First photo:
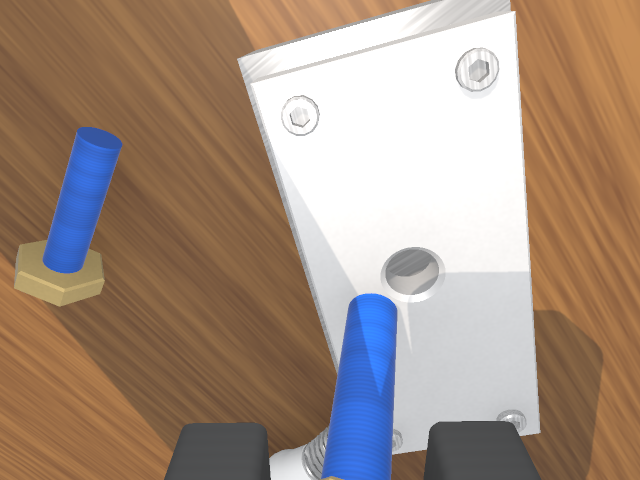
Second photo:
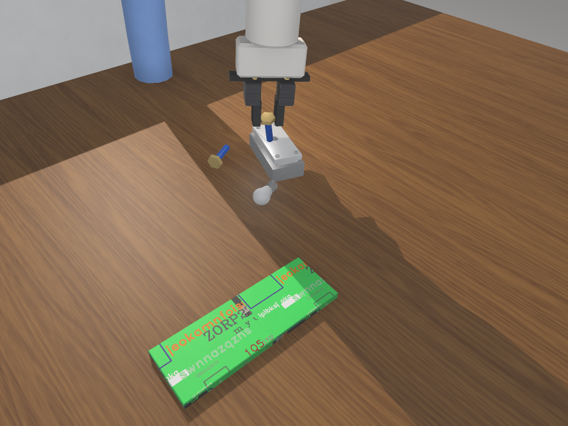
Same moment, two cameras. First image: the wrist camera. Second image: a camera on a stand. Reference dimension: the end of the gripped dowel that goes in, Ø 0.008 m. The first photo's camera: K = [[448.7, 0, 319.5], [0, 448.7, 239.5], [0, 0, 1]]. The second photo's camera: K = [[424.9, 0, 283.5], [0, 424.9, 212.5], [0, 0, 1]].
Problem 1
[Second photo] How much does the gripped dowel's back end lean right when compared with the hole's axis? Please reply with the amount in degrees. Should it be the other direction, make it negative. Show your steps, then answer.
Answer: Tip at (269, 139)
30 mm back along its center line: (267, 120)
If it were straight, that would be at (270, 117)
The difference has a component of 2.8 px left
At about 0.87 px/mm, that's 2.8 / 0.87 = 3.2 mm
Its back end leans asin(3.2 / 30) = 6° that way, so its tip points right
=> -6
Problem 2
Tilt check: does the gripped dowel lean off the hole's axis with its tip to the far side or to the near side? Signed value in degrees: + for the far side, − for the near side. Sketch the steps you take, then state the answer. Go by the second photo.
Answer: If it were straight, the gripped dowel would be seen about 57° from end-on
It's seen about 45° from end-on
Its back end leans 57 - 45 = 12° to the near side, so its tip points to the far side
=> +12
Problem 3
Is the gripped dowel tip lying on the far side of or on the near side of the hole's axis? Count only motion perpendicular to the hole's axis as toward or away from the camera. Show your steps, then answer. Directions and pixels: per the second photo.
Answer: The second photo: tip at (269, 139), hole at (274, 138)
The first photo: tip at (372, 311), hole at (412, 275)
Let g be the gap along the axis, d the offset away from the second photo's camera, and s the offset to the right in the second photo
s ≈ -5.4 mm
In the second photo it looks -1.8 mm out along the axis: 0.84 g + 0.55 d = -1.8
In the first photo it looks 3.9 mm out along the axis: 0.54 g - 0.75 d + 0.39 s = 3.9
Solving: g = 2.1 mm, d = -6.5 mm
=> near side
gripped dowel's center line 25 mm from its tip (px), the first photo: (357, 463)
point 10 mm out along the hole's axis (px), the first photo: (423, 312)
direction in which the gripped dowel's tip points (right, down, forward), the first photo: [0.16, -0.60, 0.78]
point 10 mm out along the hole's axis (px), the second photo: (274, 131)
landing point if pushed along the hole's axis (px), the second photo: (269, 141)
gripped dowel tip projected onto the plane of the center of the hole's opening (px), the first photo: (371, 303)
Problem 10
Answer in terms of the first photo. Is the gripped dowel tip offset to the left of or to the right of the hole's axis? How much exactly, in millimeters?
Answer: left, 7.4 mm
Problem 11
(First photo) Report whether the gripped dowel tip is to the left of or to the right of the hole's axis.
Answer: left
